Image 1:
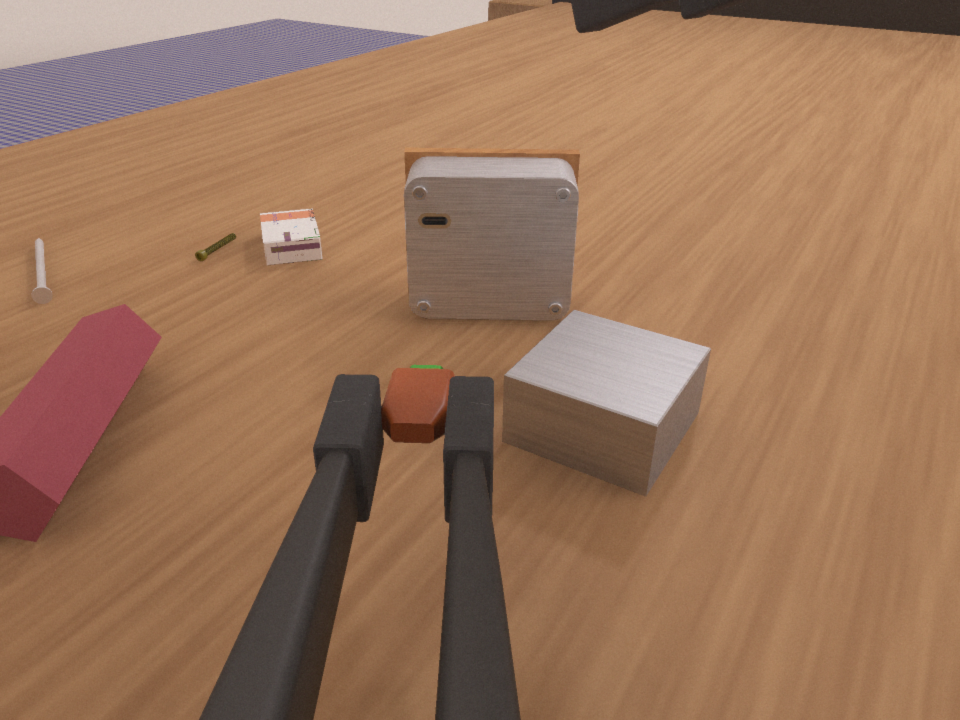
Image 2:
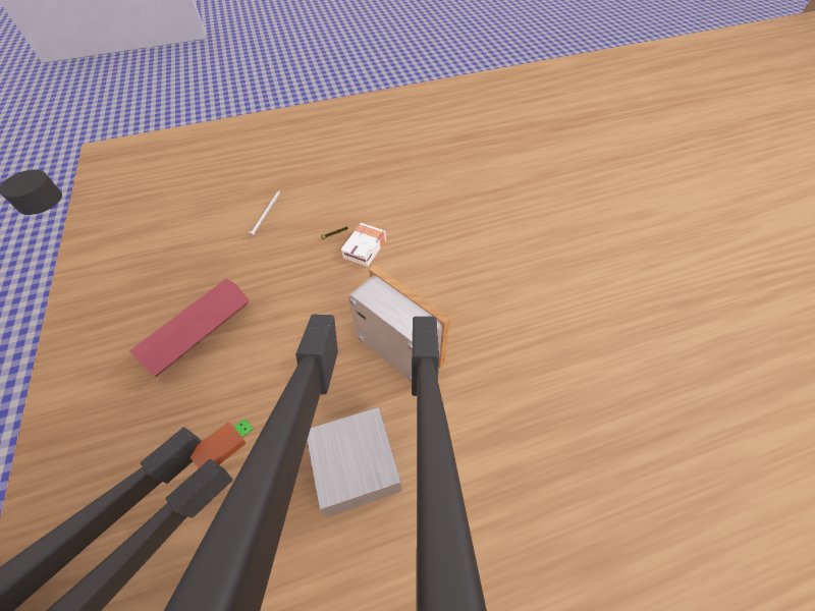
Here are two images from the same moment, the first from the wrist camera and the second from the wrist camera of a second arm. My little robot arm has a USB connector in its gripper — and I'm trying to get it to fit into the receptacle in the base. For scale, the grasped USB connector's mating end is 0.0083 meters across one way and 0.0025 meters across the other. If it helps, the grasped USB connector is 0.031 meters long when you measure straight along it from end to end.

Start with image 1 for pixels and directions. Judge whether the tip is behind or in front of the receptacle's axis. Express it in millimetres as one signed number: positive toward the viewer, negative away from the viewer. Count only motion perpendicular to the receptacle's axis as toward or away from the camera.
-1.6

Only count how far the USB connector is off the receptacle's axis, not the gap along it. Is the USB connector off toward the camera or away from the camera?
away from the camera

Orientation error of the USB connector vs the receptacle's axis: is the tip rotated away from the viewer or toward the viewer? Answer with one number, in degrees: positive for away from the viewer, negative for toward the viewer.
7

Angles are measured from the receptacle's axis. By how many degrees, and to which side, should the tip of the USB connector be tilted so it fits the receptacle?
2° to the left
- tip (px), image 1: (426,369)
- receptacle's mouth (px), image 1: (434,220)
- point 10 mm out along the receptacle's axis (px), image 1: (432,232)
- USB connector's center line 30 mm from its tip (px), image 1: (412,431)
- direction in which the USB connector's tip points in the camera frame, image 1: [0.04, -0.41, 0.91]
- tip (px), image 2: (249,423)
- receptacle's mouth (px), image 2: (360,315)
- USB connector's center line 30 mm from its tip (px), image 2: (196,463)
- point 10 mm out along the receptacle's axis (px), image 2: (349,325)
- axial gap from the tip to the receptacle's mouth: 88.7 mm
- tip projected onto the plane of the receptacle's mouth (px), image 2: (365,320)
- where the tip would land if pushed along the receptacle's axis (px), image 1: (446,227)
